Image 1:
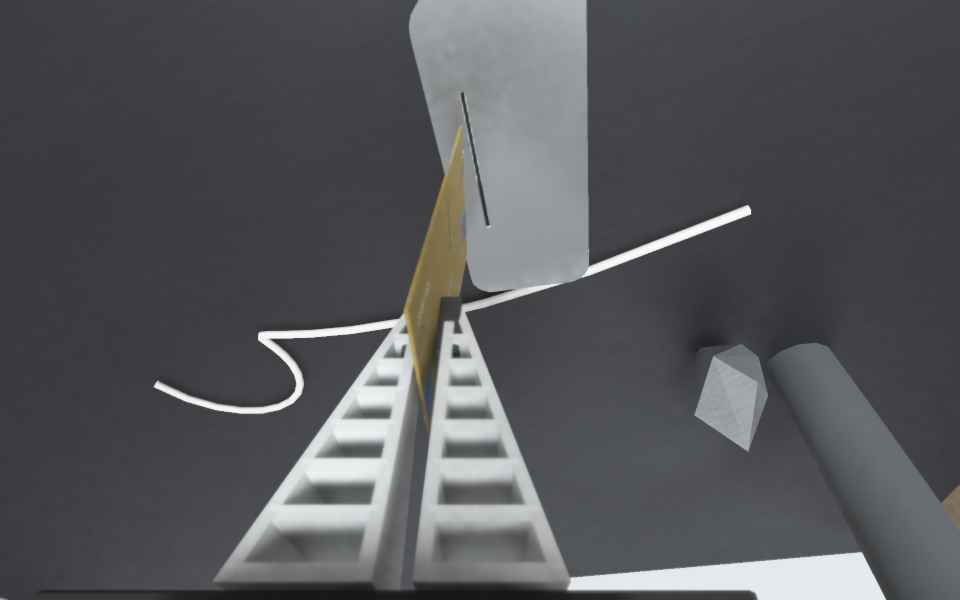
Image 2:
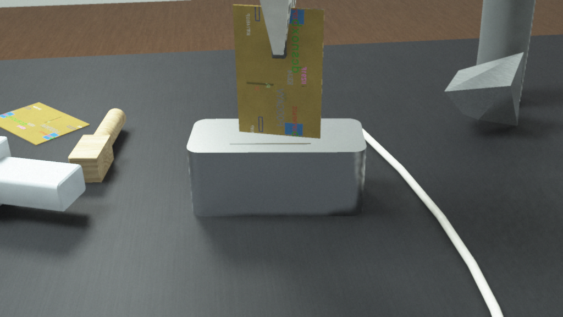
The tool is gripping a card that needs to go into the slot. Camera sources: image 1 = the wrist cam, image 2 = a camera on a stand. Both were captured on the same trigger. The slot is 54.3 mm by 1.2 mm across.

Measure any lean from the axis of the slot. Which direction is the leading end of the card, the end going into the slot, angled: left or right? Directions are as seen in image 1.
right
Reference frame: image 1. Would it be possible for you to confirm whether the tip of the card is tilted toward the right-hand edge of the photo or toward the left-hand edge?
It is tilted toward the right-hand edge.
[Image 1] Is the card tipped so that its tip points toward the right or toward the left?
Its tip points toward the right.
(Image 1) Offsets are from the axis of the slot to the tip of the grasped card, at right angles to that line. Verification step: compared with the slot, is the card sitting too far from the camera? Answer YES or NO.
YES
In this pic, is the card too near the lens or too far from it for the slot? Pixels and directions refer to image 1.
Too far
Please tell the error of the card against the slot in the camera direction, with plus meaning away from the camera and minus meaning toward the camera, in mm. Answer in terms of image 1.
+7.7 mm
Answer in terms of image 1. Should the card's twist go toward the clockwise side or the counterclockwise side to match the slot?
counterclockwise
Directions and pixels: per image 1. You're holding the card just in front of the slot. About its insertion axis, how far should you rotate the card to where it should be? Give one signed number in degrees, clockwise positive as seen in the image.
-10°
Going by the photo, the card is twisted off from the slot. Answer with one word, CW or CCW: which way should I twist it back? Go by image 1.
CCW
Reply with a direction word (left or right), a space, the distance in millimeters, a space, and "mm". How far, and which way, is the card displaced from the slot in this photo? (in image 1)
left 4.2 mm
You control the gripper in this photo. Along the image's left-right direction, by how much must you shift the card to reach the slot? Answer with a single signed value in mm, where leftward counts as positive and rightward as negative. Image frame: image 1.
-4.2 mm
